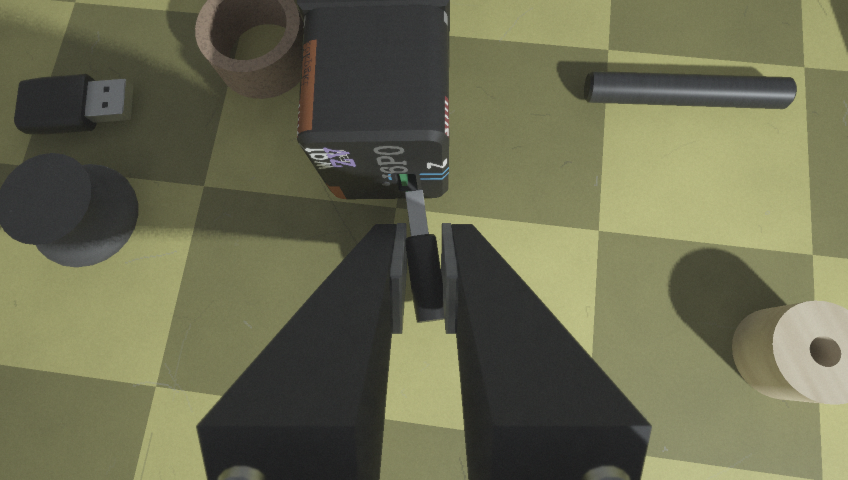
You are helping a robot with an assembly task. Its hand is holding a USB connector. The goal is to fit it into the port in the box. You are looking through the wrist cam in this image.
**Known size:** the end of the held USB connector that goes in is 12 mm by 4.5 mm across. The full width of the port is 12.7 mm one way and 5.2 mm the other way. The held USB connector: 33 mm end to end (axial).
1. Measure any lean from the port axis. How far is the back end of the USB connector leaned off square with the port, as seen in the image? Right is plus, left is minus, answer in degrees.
8°
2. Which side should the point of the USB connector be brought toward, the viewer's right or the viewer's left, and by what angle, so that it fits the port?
The viewer's right, 8°
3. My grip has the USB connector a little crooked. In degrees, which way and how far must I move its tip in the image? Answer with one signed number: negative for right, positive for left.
-8°
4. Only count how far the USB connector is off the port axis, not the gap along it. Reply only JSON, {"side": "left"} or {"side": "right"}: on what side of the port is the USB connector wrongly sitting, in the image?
{"side": "right"}
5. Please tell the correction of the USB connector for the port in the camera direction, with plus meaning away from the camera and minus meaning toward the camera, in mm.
-2.7 mm
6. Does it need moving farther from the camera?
No.
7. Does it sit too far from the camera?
Yes.
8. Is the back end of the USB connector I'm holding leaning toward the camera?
No.
